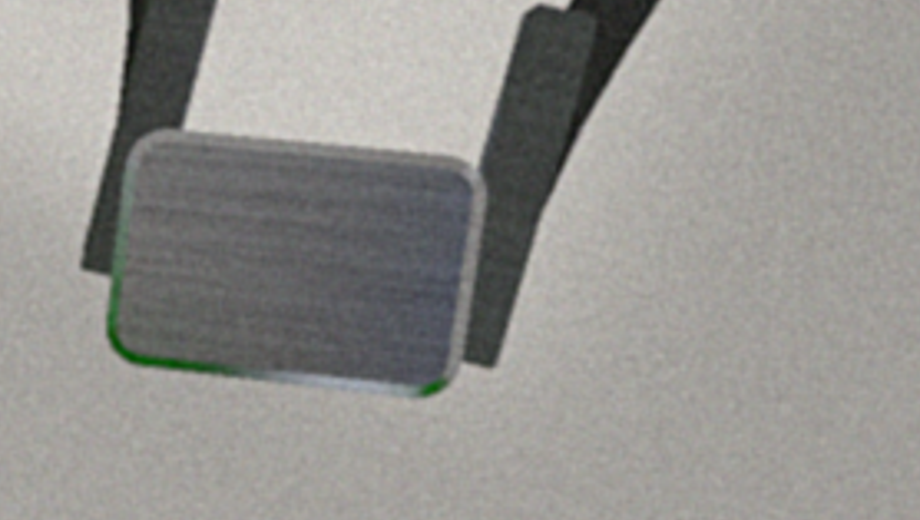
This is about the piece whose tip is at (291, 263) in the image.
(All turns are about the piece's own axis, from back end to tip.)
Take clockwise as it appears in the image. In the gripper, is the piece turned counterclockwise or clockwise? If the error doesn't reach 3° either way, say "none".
Counterclockwise
